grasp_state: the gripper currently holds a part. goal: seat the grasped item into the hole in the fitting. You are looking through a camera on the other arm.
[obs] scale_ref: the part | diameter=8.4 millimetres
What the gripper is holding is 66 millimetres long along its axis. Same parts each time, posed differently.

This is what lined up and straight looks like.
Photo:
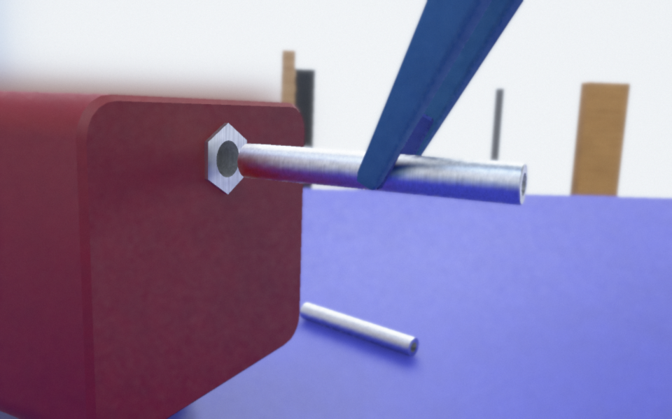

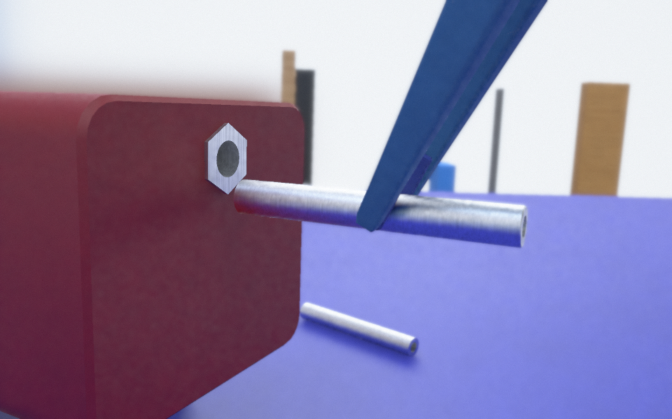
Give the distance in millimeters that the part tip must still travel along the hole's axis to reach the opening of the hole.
7.0 mm

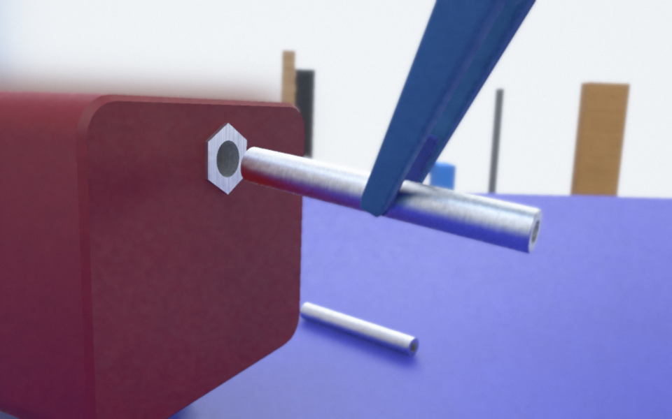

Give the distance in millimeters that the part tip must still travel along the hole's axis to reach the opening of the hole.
10.7 mm

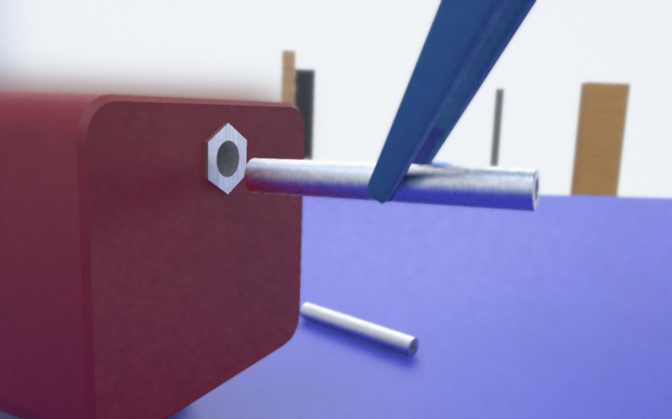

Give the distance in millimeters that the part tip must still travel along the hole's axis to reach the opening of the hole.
8.5 mm

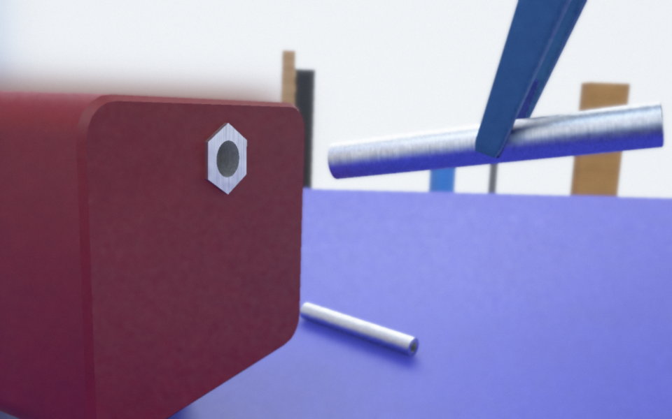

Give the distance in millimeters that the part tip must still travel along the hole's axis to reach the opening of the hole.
29.5 mm

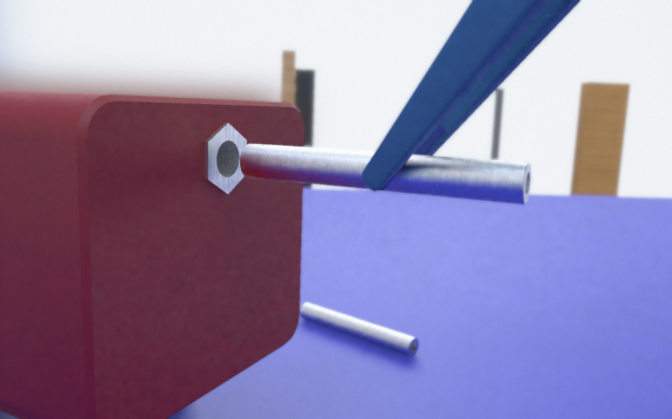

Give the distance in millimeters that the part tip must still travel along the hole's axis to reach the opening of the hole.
6.6 mm

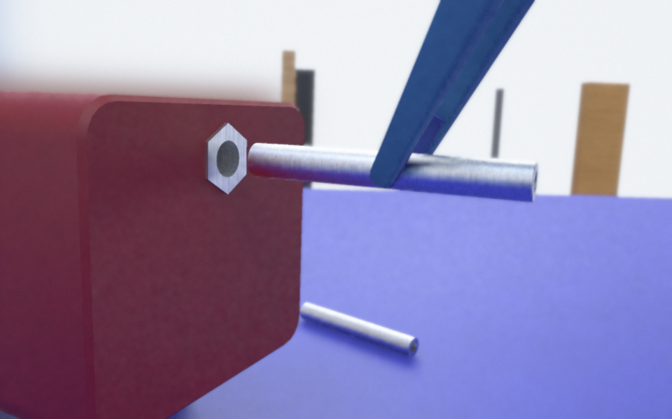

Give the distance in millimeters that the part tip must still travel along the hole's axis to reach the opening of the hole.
7.5 mm

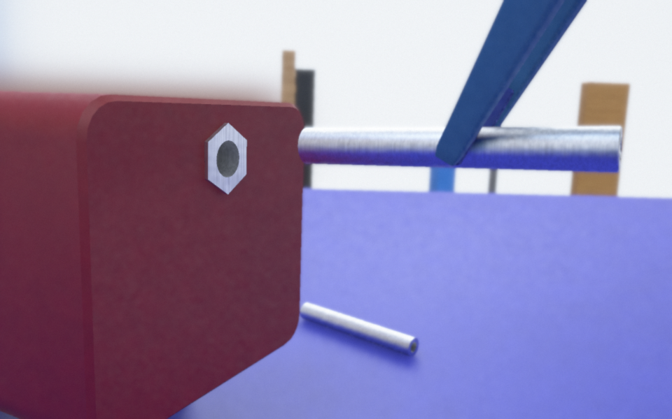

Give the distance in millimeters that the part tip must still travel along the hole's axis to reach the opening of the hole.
22.5 mm
